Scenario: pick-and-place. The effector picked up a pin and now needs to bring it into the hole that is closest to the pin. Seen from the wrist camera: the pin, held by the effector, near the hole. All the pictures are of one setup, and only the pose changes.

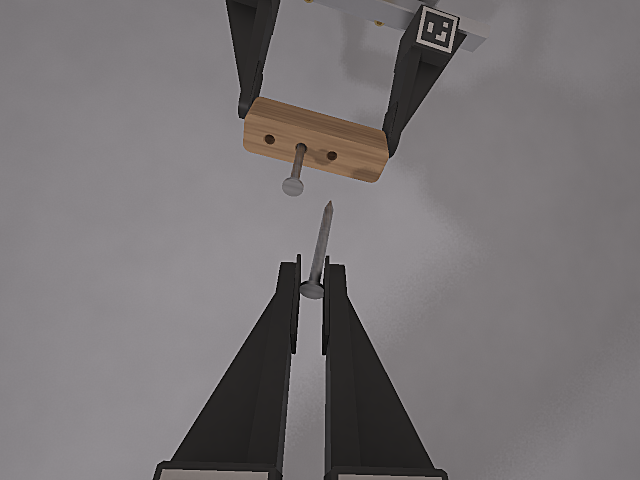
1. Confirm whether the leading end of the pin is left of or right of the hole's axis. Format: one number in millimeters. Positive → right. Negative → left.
+0.6
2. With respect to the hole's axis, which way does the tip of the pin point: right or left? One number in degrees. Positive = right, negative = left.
+5
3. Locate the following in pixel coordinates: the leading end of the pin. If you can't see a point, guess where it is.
(330, 200)

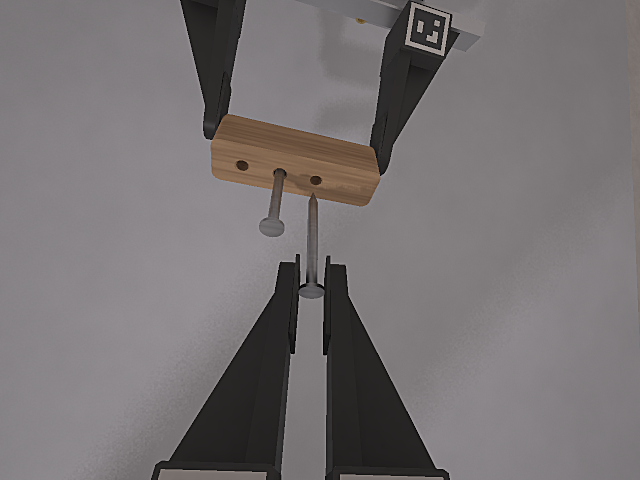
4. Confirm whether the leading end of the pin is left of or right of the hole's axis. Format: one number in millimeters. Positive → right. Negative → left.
-0.8
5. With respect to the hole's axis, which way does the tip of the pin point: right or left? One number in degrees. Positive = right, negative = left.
0
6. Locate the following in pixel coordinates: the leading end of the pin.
(313, 192)

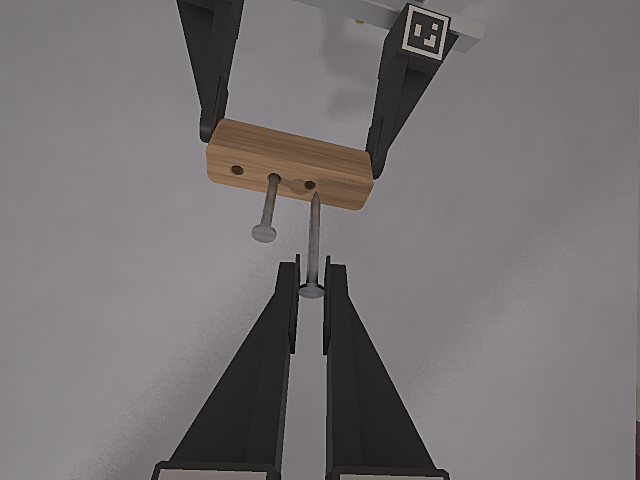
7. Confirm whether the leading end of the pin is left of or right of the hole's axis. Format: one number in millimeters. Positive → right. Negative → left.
+2.2
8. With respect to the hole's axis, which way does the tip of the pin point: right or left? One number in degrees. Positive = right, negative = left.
0
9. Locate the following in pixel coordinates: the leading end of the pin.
(316, 191)

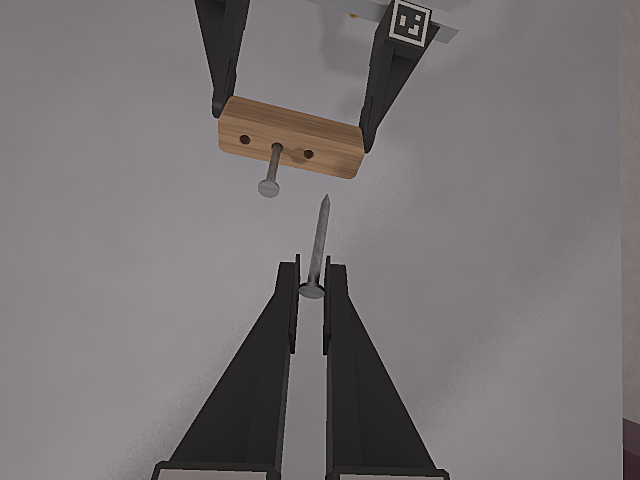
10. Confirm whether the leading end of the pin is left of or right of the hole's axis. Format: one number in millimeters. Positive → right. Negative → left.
+7.3
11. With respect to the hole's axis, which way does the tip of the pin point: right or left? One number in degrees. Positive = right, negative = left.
+6
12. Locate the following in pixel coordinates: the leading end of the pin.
(327, 194)
